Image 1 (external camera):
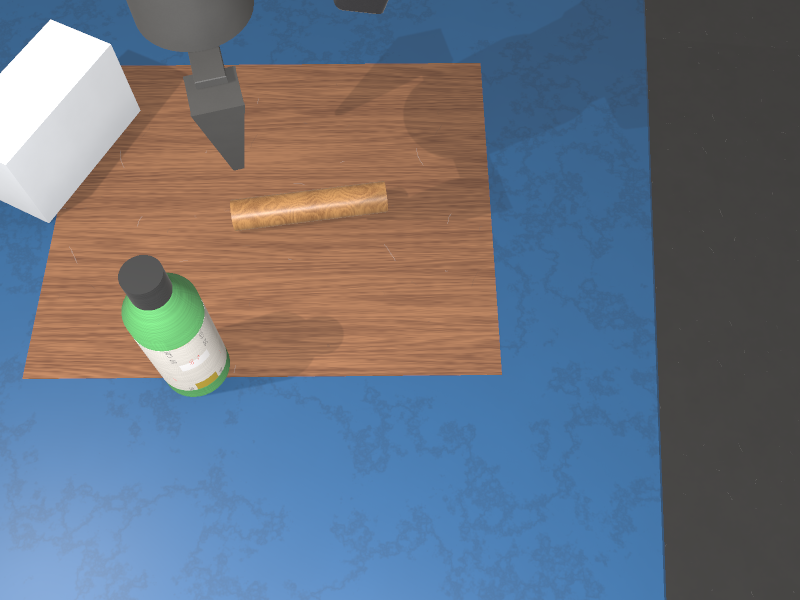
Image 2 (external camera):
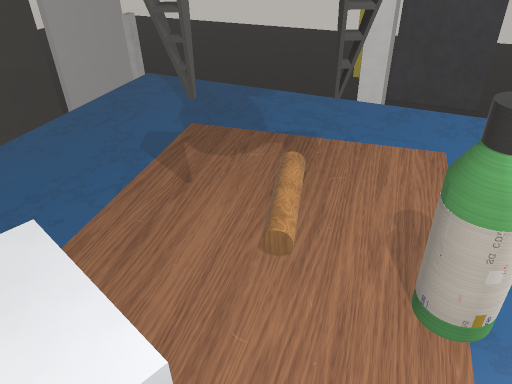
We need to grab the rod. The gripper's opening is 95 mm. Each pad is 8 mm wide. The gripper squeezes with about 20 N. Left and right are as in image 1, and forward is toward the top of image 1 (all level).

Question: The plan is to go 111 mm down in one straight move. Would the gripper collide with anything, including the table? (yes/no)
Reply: no
